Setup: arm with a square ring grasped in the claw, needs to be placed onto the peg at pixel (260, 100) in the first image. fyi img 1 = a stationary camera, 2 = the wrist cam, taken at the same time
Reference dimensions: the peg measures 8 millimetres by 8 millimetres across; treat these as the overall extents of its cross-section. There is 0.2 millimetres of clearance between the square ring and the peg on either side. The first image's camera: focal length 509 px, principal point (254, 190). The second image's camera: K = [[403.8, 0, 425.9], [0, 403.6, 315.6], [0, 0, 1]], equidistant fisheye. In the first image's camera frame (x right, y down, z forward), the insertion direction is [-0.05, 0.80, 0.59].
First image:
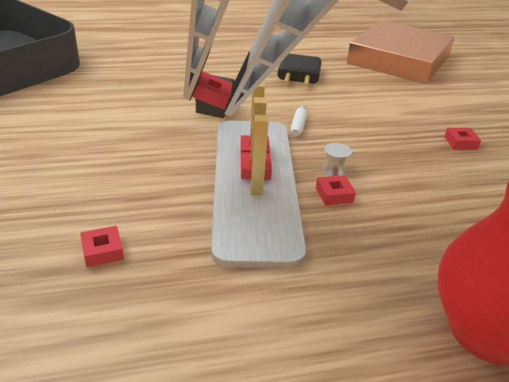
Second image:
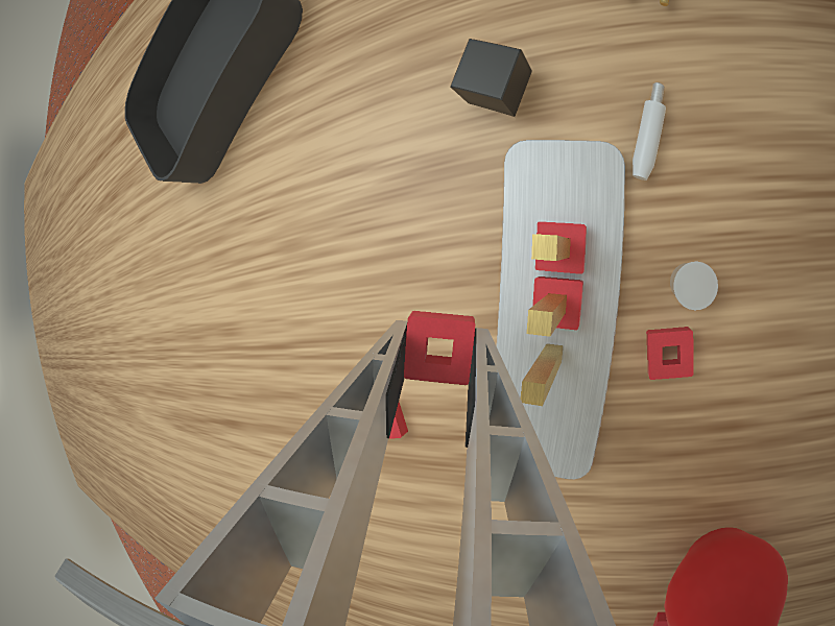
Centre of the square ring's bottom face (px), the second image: (440, 343)
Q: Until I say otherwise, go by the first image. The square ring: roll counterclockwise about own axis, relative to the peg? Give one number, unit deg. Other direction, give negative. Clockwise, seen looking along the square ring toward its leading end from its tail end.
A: -3
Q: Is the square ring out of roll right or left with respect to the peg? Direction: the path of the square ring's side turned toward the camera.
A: Left
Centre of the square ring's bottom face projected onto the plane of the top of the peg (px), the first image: (210, 105)
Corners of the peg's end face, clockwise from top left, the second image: (528, 309), (552, 312), (550, 336), (526, 333)
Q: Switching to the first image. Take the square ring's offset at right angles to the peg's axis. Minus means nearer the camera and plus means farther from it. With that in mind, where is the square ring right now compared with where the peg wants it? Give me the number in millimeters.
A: -10.0 mm
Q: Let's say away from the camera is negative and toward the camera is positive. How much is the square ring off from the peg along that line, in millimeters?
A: +10.0 mm
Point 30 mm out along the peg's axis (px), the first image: (263, 55)
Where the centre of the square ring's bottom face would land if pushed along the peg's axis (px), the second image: (447, 339)
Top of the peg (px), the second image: (539, 323)
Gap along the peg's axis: 6.4 mm
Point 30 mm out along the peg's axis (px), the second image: (520, 344)
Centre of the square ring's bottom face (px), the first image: (210, 95)
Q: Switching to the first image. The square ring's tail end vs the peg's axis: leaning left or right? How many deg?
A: Right, 20 degrees
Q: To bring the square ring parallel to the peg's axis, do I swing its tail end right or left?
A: Left
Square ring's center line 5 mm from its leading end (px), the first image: (213, 89)
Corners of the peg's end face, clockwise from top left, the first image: (253, 97), (266, 97), (266, 103), (254, 102)
